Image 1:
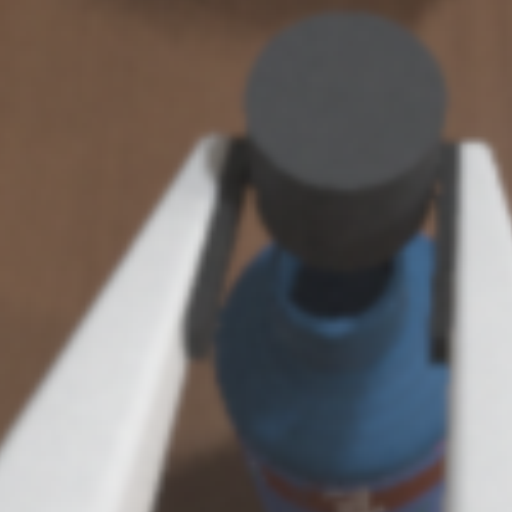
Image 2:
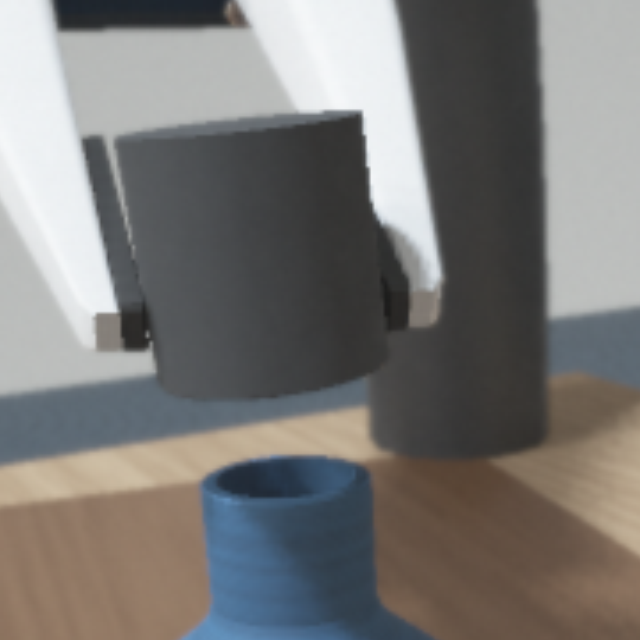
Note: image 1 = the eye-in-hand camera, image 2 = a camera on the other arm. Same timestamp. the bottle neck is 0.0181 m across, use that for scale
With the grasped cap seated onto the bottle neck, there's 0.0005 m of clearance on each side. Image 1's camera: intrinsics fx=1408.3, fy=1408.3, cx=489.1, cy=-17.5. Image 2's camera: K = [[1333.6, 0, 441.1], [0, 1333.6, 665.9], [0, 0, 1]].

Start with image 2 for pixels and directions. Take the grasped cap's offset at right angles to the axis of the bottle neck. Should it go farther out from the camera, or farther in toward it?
Farther out from the camera, 6 mm.

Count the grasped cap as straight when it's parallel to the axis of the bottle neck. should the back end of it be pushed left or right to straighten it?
right

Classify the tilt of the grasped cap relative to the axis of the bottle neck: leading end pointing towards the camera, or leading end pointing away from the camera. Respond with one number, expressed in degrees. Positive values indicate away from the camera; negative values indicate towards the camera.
0.6

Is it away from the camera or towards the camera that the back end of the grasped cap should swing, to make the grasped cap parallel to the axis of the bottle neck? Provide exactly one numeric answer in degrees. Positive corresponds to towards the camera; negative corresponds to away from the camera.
-0.6
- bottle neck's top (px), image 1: (336, 266)
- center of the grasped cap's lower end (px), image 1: (344, 186)
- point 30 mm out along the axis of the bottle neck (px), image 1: (319, 158)
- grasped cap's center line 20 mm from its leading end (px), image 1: (346, 107)
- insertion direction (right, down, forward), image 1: [-0.02, 0.57, 0.82]
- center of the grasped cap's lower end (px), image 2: (274, 370)
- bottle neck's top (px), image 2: (286, 477)
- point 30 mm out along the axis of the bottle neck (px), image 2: (264, 174)
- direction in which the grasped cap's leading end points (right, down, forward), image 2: [0.09, 0.90, 0.43]
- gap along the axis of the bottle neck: 12 mm
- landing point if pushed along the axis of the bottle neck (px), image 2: (283, 492)
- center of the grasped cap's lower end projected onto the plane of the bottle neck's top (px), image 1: (350, 228)
